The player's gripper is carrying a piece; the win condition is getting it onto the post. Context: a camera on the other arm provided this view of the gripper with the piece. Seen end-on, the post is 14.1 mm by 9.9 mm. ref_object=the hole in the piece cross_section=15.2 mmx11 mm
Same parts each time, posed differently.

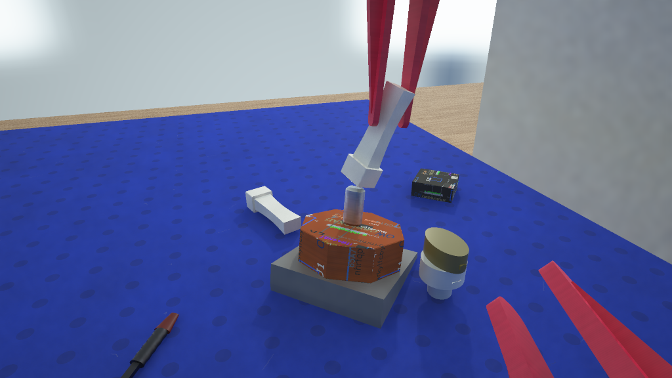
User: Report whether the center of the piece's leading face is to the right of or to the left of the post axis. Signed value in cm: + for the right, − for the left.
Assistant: +0.06
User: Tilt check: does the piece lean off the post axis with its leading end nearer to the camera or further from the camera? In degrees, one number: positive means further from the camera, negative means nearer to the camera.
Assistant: +7
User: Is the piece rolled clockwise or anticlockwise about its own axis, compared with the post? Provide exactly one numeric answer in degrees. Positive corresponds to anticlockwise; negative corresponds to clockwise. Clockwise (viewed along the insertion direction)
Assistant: -26
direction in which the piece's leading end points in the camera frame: [-0.38, 0.85, 0.37]

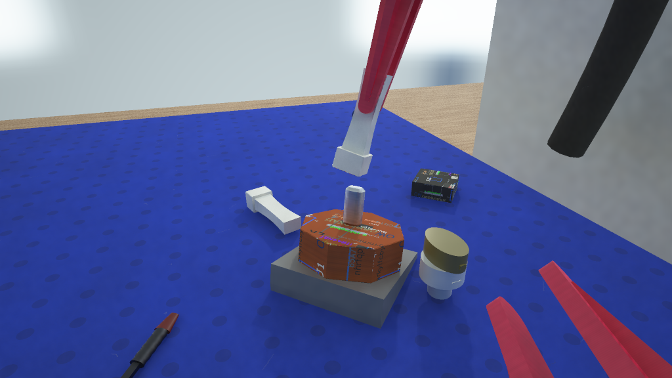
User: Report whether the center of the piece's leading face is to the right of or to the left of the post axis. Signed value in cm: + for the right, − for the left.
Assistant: -0.54
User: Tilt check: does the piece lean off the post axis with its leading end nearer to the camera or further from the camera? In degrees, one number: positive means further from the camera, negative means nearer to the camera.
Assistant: +2
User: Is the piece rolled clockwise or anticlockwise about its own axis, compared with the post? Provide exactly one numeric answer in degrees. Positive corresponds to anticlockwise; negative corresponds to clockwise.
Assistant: 0
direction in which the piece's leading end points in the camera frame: [-0.26, 0.92, 0.30]

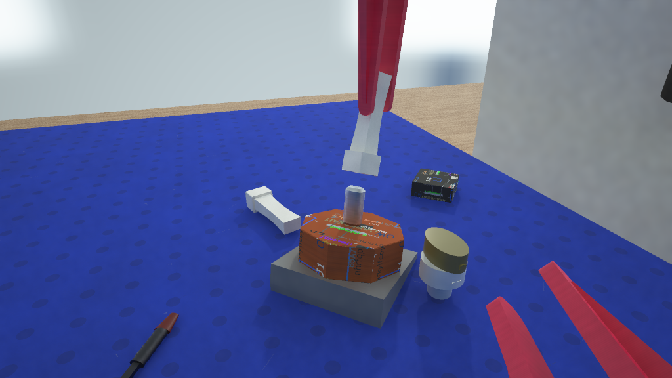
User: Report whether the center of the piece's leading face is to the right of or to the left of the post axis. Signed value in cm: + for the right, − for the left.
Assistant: +0.15
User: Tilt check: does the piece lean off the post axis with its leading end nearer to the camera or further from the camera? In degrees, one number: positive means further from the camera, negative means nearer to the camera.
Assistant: -12
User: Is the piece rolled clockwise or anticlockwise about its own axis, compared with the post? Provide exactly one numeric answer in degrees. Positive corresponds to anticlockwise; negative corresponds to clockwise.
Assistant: -32
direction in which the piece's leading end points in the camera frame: [-0.18, 0.98, 0.06]

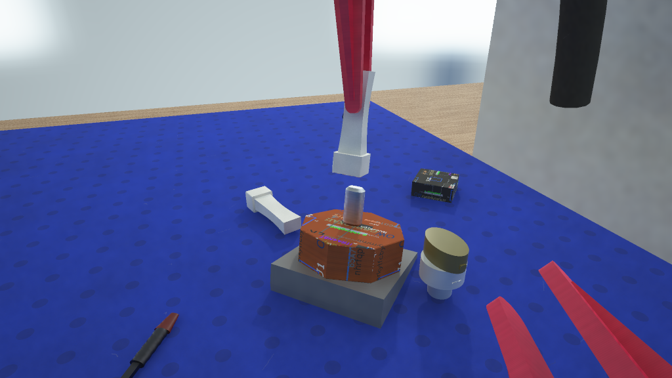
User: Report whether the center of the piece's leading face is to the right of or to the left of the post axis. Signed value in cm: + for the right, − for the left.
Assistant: -0.47
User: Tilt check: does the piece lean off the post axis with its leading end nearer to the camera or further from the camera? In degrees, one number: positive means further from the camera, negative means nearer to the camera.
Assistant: 0
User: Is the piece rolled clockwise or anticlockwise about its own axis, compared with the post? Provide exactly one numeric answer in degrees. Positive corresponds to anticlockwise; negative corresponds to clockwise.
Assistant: +1
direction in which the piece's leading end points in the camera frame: [-0.08, 0.96, 0.27]

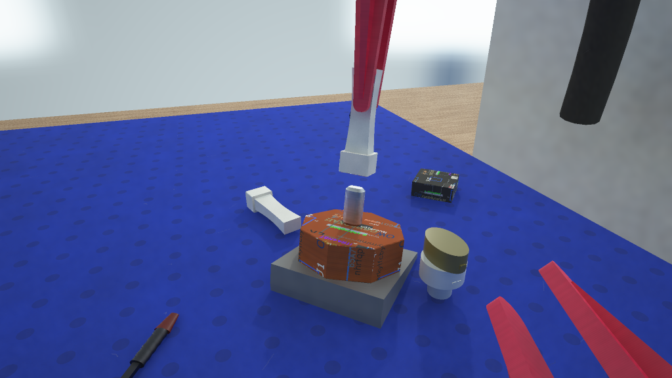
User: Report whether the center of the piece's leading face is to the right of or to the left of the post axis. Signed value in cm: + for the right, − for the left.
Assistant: 0.00
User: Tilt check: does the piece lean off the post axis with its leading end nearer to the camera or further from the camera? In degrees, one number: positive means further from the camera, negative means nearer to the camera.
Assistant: 0
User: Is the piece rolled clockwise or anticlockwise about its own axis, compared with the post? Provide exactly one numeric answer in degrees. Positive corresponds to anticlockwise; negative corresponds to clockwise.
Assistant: 0
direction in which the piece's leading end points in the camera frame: [-0.08, 0.96, 0.27]

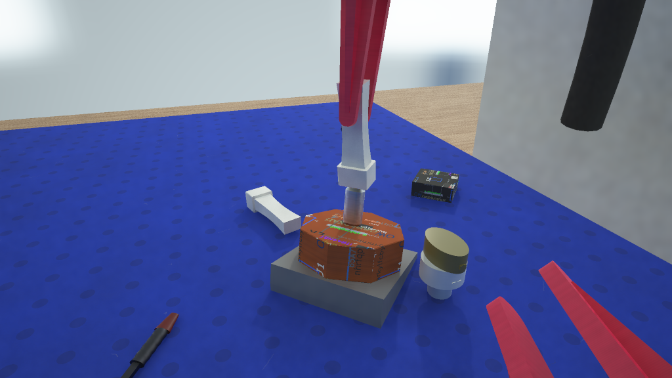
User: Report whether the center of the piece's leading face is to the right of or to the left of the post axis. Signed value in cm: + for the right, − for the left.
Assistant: +0.06
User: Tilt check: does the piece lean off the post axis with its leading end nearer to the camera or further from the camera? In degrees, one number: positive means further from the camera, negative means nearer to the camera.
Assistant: +15
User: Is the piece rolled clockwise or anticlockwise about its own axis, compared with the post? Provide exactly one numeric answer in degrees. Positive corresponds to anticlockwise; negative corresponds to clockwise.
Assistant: 0
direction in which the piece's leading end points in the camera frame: [0.06, 0.87, 0.50]

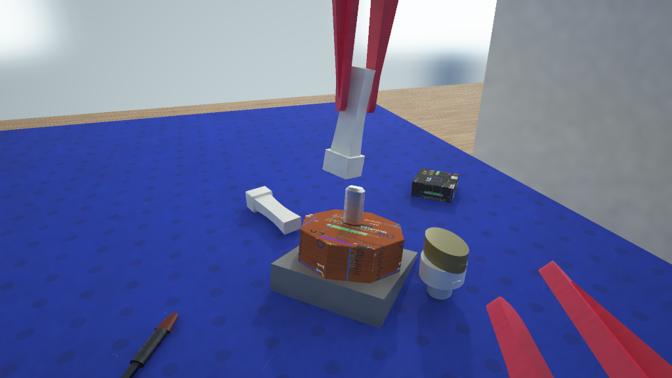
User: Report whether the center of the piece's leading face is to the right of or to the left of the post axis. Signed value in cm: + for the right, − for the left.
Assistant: -1.05
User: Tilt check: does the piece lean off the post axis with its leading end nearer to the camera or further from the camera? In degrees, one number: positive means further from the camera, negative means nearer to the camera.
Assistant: +4
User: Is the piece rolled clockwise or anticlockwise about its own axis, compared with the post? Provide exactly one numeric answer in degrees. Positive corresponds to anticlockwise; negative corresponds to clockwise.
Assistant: -15
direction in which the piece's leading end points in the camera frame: [-0.17, 0.93, 0.33]
